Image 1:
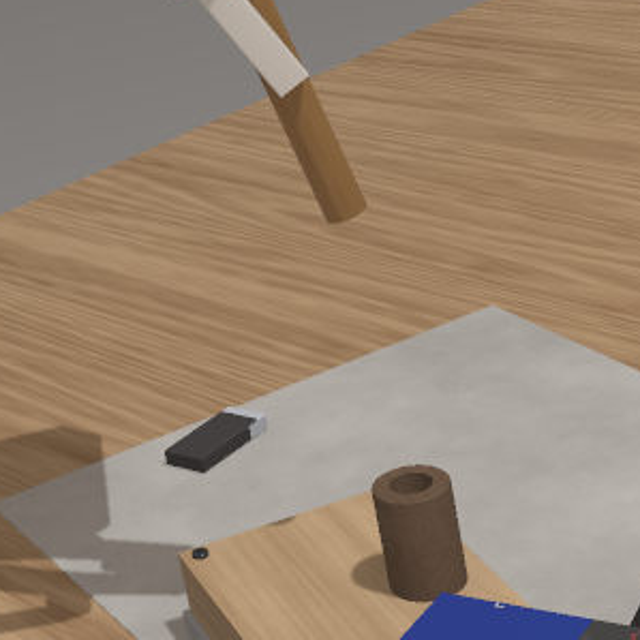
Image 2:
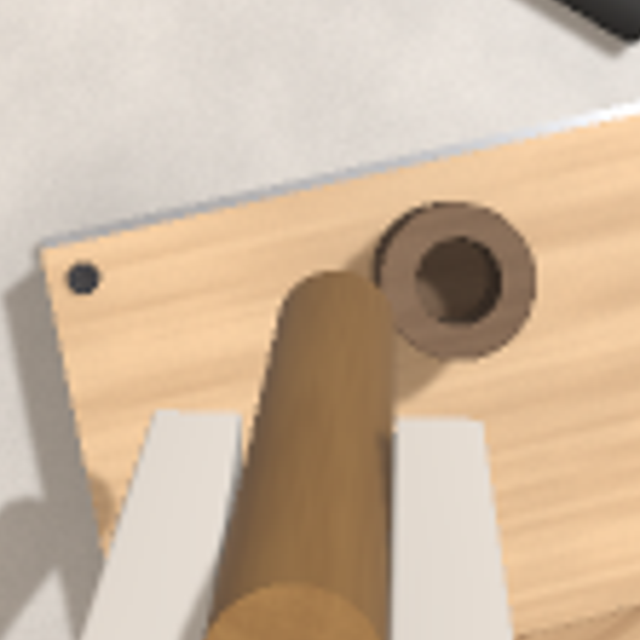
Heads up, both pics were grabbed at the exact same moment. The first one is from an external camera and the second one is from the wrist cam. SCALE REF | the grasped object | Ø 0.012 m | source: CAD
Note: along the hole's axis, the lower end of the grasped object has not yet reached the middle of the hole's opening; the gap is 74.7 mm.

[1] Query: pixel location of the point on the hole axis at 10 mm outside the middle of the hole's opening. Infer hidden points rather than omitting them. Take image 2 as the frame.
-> (465, 284)
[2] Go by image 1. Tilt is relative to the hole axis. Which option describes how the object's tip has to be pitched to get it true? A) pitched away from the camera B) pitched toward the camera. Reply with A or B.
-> A
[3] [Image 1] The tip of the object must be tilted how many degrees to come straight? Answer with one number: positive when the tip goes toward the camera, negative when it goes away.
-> -2°
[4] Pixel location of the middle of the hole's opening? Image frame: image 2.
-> (458, 281)
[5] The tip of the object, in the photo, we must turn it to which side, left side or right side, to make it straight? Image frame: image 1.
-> left
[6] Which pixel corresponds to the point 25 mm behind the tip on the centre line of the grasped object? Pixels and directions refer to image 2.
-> (325, 411)
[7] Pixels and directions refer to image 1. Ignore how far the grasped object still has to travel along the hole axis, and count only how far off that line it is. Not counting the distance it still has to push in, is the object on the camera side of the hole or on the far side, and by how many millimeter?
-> On the far side, 18.4 mm.
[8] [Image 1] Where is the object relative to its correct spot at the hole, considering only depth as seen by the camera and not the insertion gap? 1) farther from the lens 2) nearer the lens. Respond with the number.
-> 1
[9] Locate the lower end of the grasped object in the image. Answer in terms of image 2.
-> (336, 327)
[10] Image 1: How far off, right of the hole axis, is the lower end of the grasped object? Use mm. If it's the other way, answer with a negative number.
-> -3.9
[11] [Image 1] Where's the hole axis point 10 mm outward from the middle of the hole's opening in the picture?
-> (404, 451)
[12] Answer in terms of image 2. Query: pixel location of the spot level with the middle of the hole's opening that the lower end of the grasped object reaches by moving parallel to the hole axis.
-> (323, 294)
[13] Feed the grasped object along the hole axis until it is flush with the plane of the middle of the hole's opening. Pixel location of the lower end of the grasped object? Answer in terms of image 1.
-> (391, 455)
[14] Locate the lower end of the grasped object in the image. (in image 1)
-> (346, 213)
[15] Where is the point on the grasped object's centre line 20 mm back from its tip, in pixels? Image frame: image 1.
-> (317, 149)
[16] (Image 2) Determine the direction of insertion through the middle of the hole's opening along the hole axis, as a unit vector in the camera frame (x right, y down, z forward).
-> [-0.07, 0.12, 0.99]
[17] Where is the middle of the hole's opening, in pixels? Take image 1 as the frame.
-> (410, 483)
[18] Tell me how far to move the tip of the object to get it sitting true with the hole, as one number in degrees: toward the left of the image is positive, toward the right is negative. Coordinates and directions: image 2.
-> 3°
